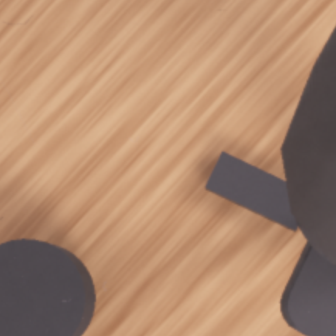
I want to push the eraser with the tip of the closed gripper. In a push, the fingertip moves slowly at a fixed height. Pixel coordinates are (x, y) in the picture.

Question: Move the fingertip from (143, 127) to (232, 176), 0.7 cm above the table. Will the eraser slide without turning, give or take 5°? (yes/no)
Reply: yes
